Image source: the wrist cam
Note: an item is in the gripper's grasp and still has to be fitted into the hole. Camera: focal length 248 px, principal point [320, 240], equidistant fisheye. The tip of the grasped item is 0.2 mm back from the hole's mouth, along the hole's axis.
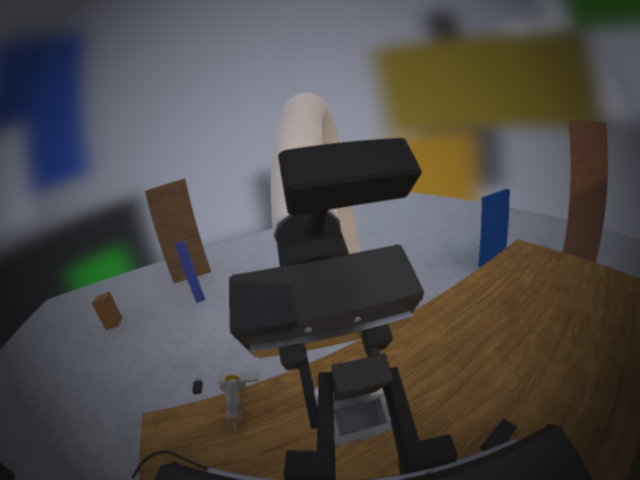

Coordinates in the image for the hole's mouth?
[360, 416]
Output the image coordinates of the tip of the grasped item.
[353, 386]
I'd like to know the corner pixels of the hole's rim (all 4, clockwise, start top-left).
[333, 409], [379, 397], [387, 422], [339, 435]
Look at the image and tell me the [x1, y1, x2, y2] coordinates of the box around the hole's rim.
[333, 397, 387, 435]
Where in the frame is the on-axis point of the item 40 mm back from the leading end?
[360, 376]
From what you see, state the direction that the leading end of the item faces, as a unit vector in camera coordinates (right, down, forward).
[0.03, 0.66, 0.75]
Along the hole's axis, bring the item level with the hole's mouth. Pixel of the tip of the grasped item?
[353, 386]
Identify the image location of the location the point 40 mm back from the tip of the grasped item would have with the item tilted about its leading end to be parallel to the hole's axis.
[359, 376]
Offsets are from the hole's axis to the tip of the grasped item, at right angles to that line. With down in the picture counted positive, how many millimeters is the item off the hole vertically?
-20 mm
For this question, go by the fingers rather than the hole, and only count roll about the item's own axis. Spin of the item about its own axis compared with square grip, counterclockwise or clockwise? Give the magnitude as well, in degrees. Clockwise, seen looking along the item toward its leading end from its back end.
counterclockwise, 9 deg
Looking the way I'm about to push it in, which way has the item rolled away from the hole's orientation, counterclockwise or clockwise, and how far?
Clockwise, 2°.
